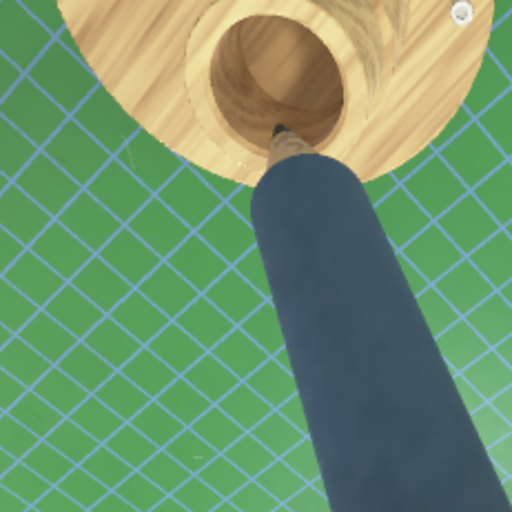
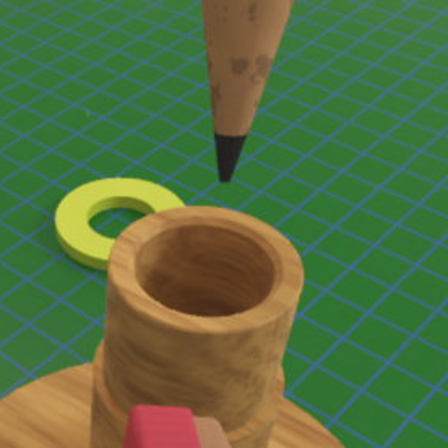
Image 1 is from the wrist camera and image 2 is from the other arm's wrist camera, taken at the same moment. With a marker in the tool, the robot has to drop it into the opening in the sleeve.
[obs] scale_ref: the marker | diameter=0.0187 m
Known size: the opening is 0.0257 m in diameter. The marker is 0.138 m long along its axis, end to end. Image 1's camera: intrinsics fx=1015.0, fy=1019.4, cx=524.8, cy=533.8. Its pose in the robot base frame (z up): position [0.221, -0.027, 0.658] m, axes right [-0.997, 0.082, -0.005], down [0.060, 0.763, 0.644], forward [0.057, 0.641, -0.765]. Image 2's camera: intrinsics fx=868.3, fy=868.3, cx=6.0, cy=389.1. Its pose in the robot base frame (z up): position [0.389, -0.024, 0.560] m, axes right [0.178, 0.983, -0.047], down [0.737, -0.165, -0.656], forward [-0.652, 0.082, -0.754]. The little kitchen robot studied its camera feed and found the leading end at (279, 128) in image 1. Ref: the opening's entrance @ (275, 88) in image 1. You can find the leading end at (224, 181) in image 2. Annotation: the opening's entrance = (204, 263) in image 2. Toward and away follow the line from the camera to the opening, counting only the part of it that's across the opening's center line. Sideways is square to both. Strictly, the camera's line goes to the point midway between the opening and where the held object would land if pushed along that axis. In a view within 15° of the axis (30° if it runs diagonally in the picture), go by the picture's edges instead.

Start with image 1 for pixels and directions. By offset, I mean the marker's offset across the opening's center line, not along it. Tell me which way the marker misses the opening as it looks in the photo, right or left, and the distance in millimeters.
Right, 4.1 millimeters

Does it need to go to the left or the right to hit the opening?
left

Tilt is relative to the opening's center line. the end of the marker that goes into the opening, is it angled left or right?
left

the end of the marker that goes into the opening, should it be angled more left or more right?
right

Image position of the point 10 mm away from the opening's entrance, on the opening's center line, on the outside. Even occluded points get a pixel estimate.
(265, 105)

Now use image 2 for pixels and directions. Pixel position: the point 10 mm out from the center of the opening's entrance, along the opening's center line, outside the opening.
(211, 219)

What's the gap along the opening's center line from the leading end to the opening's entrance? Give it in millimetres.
15.4 mm

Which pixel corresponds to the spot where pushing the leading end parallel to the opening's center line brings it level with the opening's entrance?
(212, 250)

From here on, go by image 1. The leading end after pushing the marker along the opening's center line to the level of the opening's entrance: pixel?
(295, 101)

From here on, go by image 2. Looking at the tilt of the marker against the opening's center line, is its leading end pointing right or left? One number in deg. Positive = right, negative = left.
3

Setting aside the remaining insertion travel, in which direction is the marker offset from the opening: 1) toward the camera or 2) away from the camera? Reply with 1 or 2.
2

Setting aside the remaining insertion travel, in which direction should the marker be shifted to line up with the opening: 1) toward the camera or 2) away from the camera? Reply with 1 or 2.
1
